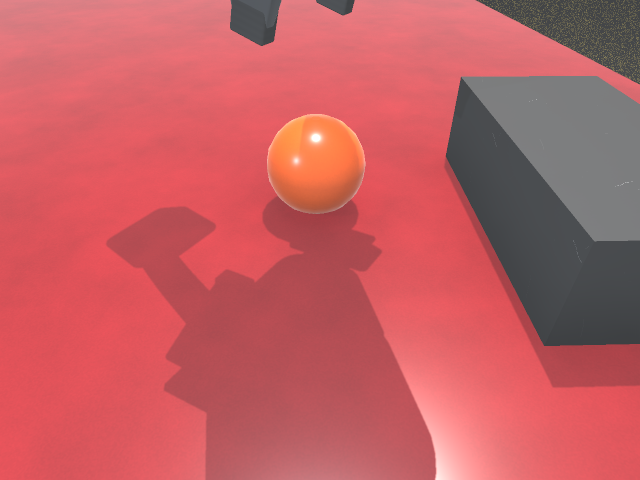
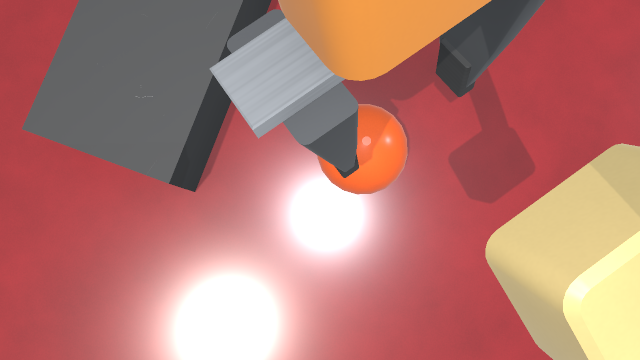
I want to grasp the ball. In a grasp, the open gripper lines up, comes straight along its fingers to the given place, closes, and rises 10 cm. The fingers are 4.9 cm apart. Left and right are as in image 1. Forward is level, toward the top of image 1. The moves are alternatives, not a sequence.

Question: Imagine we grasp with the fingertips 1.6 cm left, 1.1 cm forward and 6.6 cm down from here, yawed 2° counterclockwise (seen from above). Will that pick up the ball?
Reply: No

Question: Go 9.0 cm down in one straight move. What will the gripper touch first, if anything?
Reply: The ball

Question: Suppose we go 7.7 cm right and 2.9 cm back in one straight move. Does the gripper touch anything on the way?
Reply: No
